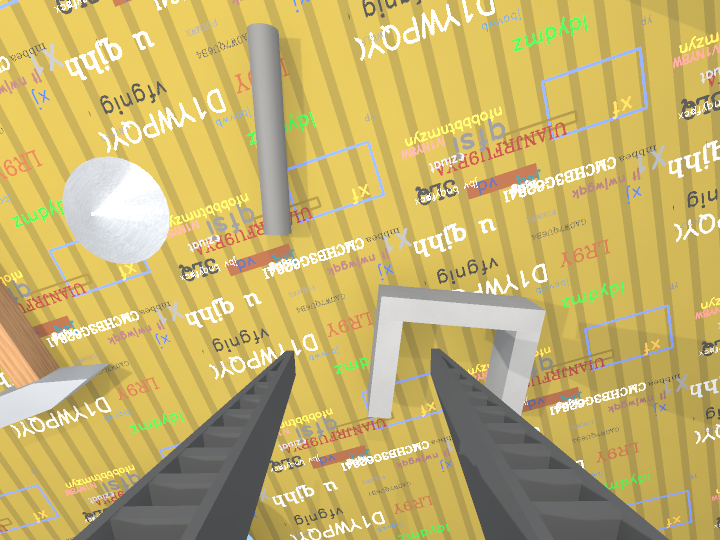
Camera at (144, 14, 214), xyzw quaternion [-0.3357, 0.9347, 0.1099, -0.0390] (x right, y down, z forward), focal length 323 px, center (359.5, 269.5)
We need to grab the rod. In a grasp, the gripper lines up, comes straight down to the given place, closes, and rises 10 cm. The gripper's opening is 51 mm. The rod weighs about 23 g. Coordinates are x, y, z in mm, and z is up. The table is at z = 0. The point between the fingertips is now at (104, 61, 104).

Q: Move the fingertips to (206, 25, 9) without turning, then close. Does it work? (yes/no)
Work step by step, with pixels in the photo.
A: Open fingertips: (225, 138) and (310, 137)
Their height above the table: 9 mm
Way in: clear.
The fingers overlap it by 8 mm from their tips.
Width at the pads: 16 mm
Once gripped, the pads press on it about 5° from head-on.
Weight: about 23 g
Center of mass: (270, 139), 1 mm horizontally from the middle of where it's gripped
The pads can hold that.
Answer: yes

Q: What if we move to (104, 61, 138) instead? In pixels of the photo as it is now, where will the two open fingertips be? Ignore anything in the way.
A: (270, 426) and (457, 423)

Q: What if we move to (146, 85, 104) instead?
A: (164, 342) and (301, 340)

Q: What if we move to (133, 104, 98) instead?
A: (177, 386) and (303, 384)

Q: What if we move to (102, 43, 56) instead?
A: (337, 292) and (437, 291)
